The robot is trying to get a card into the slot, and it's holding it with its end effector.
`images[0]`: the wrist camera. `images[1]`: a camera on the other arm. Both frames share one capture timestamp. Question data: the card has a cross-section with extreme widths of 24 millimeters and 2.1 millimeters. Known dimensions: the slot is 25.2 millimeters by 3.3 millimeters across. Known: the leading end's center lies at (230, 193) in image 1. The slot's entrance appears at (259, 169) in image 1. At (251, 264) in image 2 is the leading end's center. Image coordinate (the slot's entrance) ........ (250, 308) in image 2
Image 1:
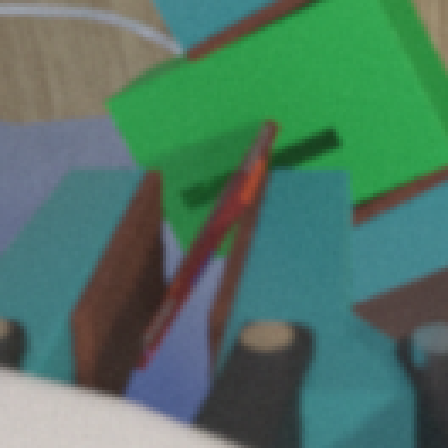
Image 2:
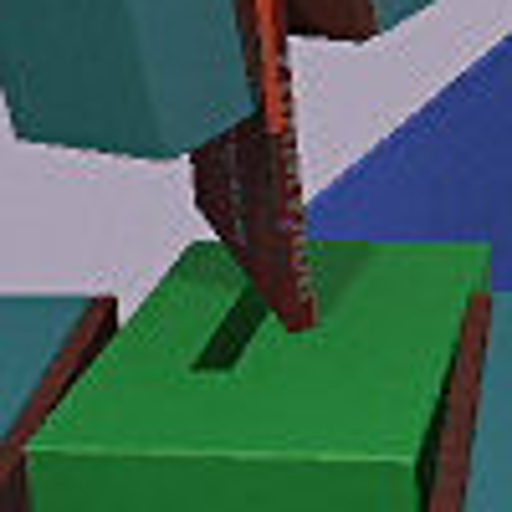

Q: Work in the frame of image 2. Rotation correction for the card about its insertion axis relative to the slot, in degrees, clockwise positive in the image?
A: +32

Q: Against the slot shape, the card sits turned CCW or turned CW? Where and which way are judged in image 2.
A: CCW

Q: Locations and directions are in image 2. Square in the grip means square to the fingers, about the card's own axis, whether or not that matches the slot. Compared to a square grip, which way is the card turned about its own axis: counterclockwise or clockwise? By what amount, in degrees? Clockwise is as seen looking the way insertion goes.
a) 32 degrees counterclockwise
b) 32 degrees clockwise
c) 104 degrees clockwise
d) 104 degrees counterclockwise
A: b

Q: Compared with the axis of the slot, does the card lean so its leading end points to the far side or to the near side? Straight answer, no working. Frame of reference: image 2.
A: Far side

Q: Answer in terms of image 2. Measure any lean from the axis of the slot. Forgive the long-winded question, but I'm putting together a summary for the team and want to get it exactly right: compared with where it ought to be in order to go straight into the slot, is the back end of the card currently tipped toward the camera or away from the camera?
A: Toward

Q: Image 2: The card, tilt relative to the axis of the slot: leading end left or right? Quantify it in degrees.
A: Right, 3 degrees

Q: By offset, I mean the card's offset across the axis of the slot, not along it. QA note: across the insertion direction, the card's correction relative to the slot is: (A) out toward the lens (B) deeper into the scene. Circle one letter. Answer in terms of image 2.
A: A

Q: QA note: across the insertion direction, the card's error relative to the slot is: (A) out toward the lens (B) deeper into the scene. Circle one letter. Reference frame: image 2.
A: B

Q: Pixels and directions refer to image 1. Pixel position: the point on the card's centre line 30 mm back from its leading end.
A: (190, 276)

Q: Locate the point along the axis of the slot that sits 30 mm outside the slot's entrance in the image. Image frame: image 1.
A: (186, 265)

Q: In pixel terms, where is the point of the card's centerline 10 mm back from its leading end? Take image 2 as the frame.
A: (240, 156)

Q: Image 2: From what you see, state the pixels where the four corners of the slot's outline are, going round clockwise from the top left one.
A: (267, 255), (303, 255), (231, 370), (188, 369)

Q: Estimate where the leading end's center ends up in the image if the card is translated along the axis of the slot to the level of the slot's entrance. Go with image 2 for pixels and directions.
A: (252, 287)

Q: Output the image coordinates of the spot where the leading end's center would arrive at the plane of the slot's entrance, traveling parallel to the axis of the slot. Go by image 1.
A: (235, 187)

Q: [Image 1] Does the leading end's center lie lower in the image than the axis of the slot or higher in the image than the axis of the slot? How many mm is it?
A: Lower, 3 mm

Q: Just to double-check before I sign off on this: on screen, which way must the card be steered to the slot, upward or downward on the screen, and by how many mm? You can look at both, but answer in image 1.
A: Upward, 3 mm

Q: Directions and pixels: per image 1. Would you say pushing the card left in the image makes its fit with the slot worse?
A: Yes

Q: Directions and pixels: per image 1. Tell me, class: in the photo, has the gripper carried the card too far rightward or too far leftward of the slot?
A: It has carried it too far leftward.
